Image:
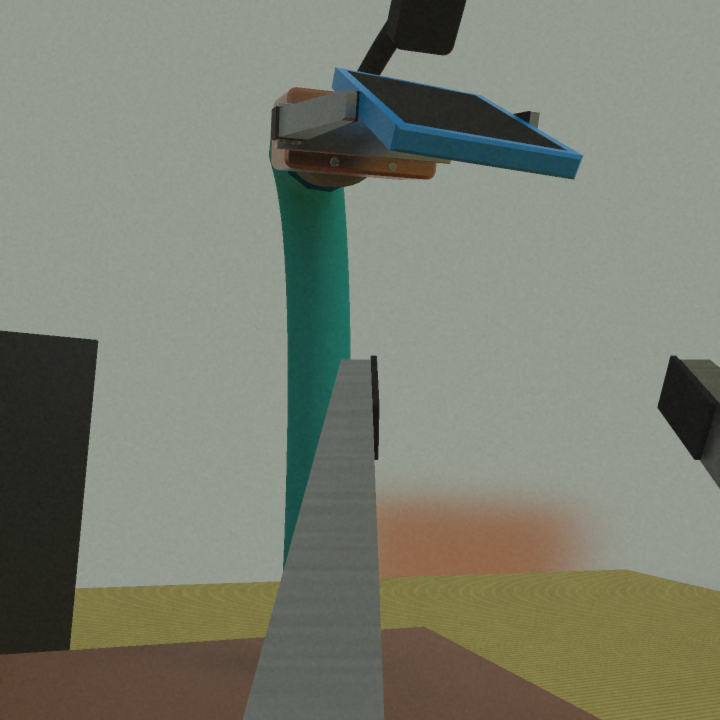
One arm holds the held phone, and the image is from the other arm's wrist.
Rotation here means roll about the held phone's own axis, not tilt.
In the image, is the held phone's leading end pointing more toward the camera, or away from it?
Toward
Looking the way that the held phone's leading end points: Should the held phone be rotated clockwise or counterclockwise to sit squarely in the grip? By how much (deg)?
3° clockwise
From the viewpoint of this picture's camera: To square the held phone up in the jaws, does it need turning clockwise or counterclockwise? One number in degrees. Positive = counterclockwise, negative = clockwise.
3
